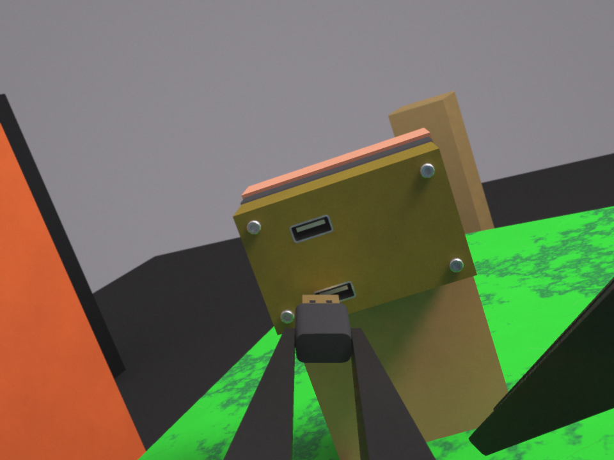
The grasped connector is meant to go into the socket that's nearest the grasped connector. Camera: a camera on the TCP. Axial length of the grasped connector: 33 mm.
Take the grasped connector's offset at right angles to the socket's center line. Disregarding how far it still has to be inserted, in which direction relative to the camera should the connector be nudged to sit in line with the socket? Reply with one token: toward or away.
toward
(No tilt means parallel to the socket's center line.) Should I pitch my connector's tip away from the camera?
Yes.
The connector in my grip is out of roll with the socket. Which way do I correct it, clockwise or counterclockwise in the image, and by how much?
Counterclockwise, by 19°.
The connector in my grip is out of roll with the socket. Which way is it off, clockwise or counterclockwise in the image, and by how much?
Clockwise, by 19°.
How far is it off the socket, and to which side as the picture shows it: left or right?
4.6 mm to the left
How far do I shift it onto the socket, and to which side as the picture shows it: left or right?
4.6 mm to the right
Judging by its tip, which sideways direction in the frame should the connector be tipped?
Right
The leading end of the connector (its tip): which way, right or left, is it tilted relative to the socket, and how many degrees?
Left, 4°
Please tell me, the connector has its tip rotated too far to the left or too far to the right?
Too far to the left.
